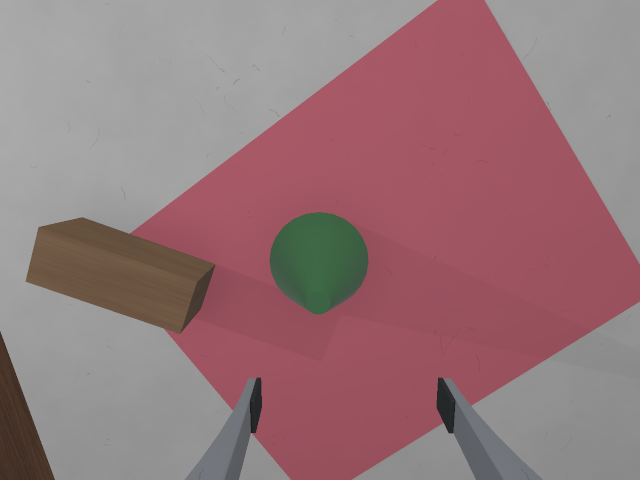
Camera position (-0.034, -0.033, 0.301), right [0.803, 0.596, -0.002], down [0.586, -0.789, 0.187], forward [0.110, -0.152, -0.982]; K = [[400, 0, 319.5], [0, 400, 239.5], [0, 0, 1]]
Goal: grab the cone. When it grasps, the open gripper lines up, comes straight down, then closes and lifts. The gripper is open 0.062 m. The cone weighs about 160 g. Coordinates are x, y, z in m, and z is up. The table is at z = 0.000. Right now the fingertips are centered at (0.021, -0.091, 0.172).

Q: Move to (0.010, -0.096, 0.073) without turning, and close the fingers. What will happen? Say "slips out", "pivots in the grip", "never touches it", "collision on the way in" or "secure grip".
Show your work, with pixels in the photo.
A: Open fingertips: (266, 294) and (370, 293)
Their height above the table: 0.073 m
Way in: clear.
The fingers overlap it by 0.021 m from their tips.
Width at the pads: 0.026 m
Once gripped, the pads press on it about 20° from head-on.
Weight: about 160 g
Center of mass: (318, 270), 0.002 m horizontally from the middle of where it's gripped
The pads can hold that.
Answer: secure grip
